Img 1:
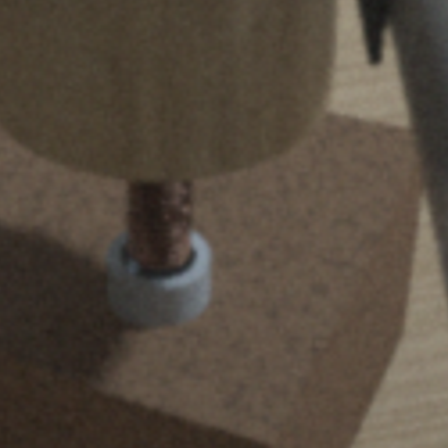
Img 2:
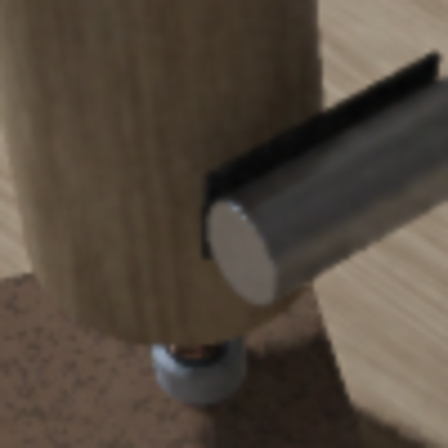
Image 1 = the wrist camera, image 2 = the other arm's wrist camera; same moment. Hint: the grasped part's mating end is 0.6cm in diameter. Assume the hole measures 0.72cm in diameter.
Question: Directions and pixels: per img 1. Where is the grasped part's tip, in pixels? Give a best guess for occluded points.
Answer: (159, 249)
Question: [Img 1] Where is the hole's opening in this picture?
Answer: (158, 255)
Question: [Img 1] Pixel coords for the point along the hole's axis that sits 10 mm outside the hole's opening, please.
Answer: (157, 173)
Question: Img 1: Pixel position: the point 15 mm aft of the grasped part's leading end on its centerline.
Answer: (158, 123)
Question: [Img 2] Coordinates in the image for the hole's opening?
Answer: (197, 340)
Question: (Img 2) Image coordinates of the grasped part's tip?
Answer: (195, 336)
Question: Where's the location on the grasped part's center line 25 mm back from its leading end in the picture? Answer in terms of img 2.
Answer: (175, 190)
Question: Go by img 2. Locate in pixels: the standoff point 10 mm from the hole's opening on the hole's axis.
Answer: (189, 284)
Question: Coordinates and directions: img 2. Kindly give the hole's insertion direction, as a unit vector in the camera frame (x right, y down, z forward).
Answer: [-0.06, 0.50, 0.87]
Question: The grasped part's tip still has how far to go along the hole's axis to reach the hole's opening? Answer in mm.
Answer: 0.6 mm
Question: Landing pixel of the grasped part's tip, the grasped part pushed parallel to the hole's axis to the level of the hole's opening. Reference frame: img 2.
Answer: (195, 340)
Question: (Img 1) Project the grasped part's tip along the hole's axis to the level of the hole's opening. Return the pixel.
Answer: (159, 254)
